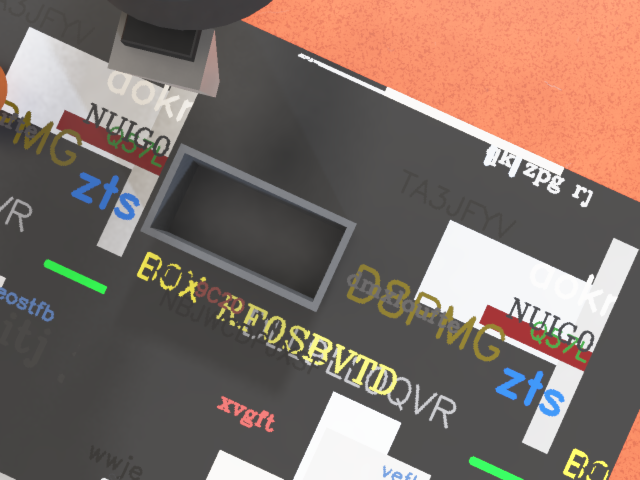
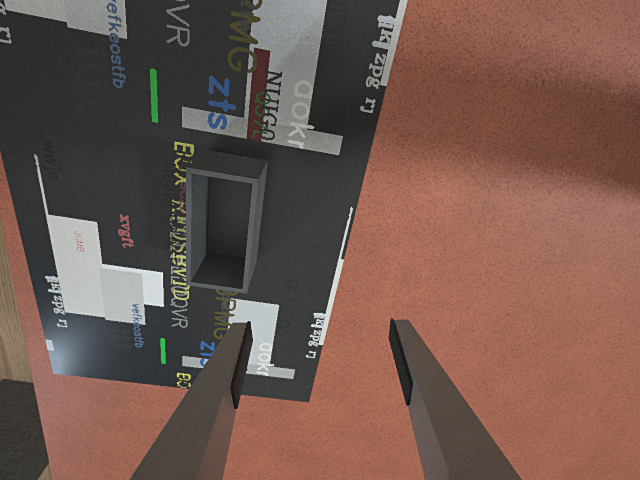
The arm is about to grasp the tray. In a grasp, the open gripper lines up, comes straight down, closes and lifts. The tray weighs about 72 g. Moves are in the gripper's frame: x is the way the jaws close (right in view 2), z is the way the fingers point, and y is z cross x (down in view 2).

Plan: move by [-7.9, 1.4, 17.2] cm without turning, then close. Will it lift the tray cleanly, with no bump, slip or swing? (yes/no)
yes

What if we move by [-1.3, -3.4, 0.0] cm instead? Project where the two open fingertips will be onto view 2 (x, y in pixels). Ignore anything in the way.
[211, 266] and [364, 263]

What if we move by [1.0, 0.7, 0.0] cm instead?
[276, 342] and [410, 340]

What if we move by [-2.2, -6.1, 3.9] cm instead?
[204, 172] and [335, 170]

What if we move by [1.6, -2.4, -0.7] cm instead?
[284, 295] and [438, 293]
